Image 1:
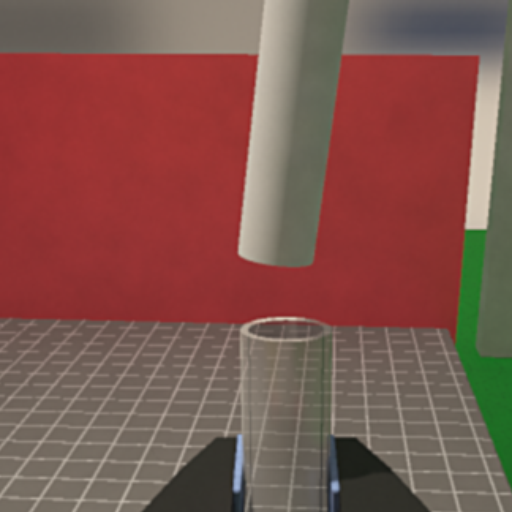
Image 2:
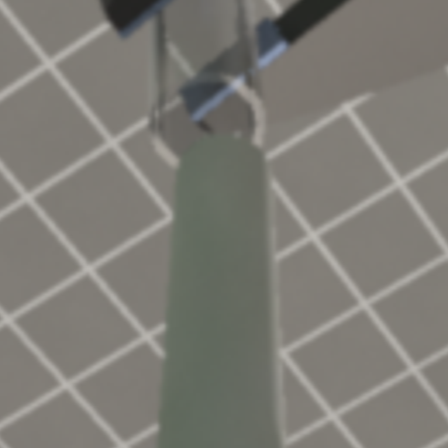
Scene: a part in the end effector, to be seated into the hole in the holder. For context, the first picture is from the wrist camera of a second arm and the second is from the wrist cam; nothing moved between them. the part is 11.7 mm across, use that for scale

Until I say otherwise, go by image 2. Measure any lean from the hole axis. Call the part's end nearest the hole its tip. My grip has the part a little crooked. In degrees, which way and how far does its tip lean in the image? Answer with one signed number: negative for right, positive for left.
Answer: -2°
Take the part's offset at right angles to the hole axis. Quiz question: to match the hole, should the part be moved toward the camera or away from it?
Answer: Toward it
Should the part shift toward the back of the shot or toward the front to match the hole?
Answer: Toward the front
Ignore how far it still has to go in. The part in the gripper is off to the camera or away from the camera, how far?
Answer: Away from the camera, 0.9 mm.
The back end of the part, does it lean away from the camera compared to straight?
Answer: No
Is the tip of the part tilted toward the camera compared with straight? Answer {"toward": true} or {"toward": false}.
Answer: {"toward": false}
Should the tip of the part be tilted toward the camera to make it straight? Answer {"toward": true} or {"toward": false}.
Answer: {"toward": true}
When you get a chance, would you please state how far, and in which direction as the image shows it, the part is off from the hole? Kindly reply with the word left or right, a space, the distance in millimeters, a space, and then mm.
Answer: right 1.5 mm
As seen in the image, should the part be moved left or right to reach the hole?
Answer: Left
